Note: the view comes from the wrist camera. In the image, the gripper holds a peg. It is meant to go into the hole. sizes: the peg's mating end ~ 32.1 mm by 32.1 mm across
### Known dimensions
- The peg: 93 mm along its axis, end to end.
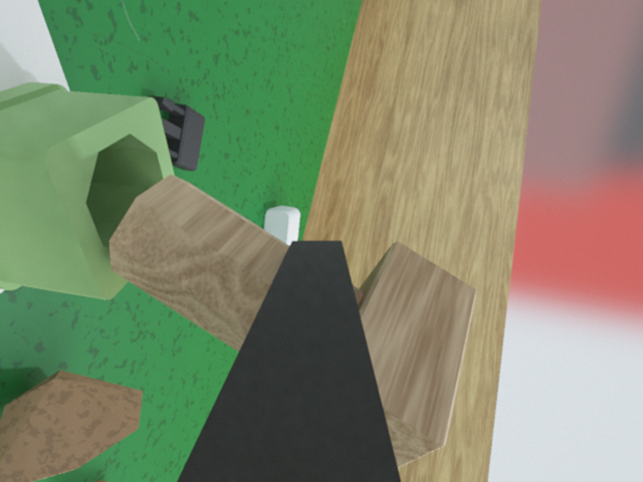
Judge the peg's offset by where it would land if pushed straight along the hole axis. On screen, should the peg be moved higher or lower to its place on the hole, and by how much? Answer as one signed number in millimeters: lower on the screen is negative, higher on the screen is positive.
+8 mm
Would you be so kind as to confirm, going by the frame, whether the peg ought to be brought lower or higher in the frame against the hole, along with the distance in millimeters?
Higher, 8 mm
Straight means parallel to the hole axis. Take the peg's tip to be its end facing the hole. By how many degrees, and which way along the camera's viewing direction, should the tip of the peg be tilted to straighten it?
6° away from the camera
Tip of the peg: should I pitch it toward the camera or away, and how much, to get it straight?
Away, 6°
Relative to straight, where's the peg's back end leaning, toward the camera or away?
It's leaning away from the camera.
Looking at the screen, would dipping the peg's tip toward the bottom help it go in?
Yes
